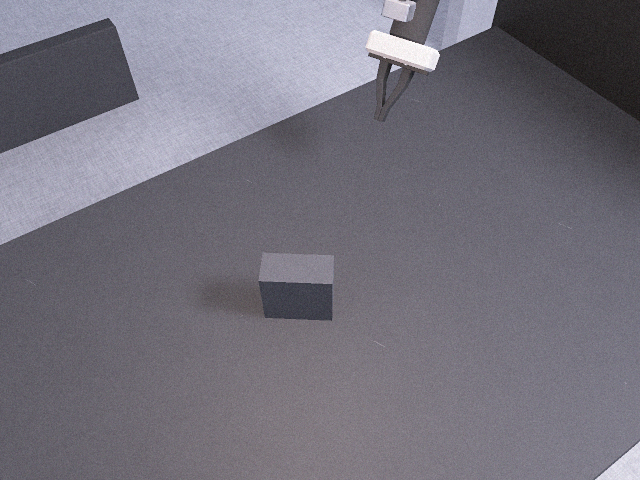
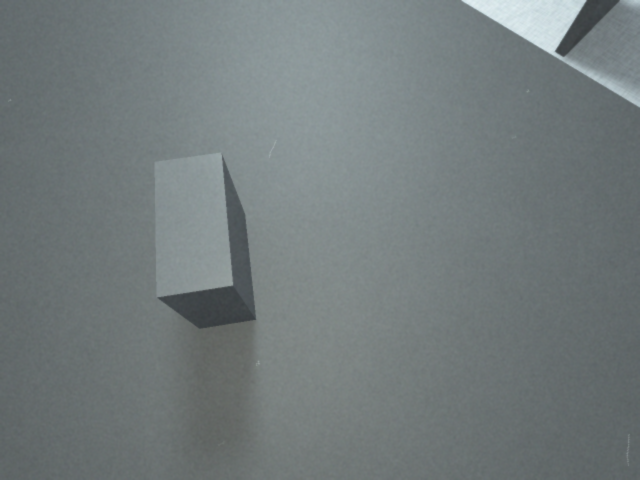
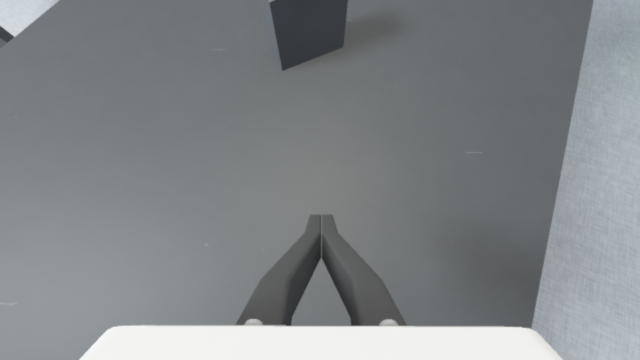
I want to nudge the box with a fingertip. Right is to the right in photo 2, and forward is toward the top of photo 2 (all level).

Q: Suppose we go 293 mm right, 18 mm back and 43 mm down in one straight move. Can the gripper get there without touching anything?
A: No
